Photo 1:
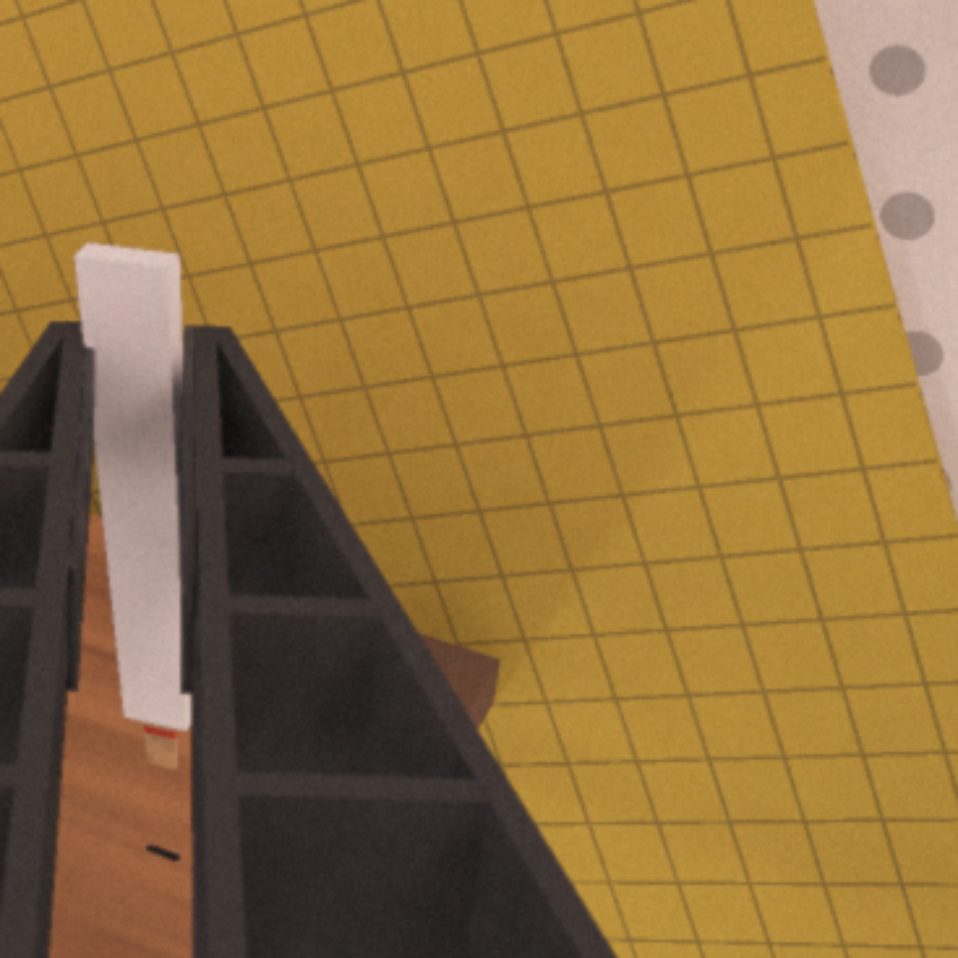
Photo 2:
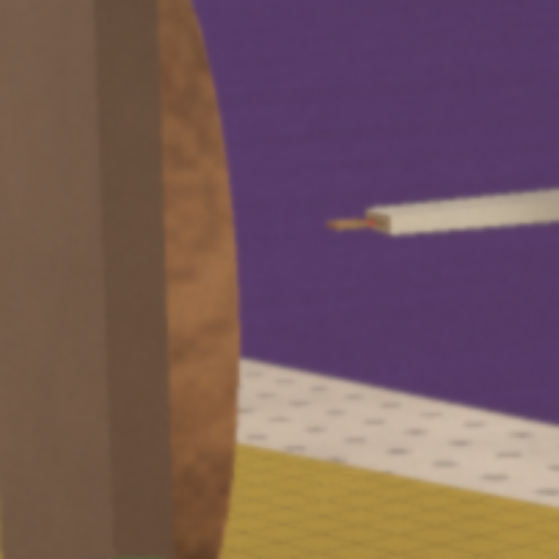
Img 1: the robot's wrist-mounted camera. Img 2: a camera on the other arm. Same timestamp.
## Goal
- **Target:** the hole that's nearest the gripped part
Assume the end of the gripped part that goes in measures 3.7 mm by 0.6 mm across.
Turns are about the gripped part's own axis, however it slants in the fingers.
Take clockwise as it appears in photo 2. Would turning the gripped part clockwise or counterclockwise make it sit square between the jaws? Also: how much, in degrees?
Clockwise, 23 degrees
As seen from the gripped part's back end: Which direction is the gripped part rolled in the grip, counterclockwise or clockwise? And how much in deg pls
Clockwise, 23 degrees
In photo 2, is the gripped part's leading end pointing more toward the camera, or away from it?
Toward
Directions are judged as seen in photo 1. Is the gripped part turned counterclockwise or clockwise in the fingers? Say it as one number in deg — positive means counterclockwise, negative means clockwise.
-23
